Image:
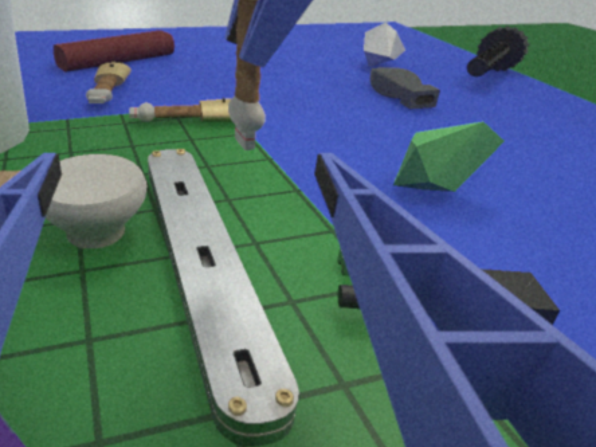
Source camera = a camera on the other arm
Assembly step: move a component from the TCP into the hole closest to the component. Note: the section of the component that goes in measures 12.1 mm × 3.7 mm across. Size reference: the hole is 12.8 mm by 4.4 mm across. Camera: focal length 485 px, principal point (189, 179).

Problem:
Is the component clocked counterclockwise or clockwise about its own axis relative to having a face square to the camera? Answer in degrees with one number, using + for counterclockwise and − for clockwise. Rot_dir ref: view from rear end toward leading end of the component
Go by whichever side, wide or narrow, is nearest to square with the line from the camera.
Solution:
19

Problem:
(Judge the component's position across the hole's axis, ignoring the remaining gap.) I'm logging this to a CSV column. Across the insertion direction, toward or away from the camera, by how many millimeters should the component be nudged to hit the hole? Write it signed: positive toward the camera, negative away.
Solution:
4.3

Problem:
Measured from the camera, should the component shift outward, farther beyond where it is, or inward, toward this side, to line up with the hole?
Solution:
Inward

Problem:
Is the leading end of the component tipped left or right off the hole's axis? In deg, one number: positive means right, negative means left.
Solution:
1

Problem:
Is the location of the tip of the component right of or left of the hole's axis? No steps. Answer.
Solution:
Right

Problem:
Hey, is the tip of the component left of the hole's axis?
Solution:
No

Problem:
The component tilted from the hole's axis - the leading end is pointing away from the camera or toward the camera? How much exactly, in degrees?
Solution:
Toward, 2°

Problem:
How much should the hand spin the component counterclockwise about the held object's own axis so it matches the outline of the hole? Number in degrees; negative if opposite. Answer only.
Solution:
-1

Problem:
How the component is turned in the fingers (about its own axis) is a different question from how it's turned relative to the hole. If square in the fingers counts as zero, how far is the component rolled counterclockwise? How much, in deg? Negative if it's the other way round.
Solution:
5

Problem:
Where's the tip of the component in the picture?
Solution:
(244, 143)

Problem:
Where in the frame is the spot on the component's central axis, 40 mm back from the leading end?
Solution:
(250, 26)

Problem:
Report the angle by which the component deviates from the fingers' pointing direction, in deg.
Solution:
22°

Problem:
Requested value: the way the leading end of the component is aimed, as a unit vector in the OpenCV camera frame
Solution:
[0.01, 0.89, 0.45]

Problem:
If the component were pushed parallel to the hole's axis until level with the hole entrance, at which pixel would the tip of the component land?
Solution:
(237, 251)

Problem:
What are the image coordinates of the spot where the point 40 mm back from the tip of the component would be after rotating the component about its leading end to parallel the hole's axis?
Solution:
(251, 27)
